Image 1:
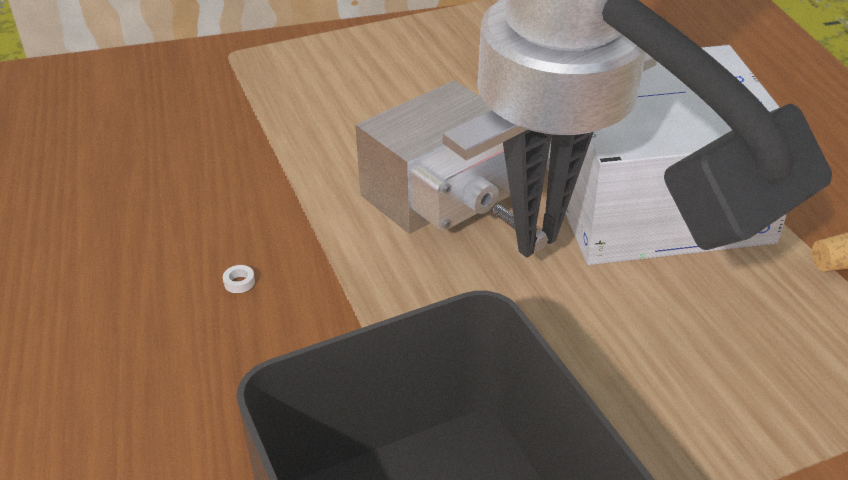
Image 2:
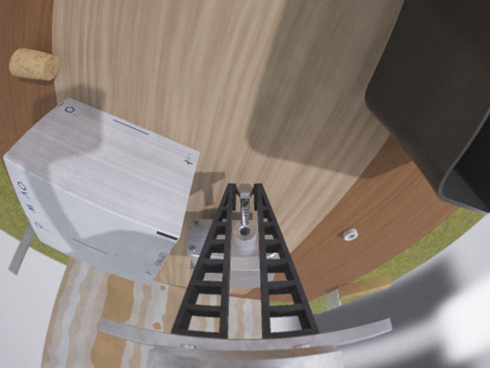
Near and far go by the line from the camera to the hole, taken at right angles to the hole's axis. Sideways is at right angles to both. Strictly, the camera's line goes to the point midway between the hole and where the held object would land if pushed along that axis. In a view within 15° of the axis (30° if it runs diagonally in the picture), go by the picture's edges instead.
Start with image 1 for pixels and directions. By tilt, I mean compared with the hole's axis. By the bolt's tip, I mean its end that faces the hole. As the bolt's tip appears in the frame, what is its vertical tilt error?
Tip tilted up
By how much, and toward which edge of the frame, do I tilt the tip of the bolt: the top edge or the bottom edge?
2° toward the bottom edge
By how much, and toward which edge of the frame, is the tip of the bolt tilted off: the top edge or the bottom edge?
2° toward the top edge
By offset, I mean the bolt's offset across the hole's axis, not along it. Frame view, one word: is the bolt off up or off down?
down
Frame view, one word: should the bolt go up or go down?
up
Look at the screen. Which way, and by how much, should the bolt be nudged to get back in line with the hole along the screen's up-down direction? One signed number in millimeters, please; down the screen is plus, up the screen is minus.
-0.8 mm
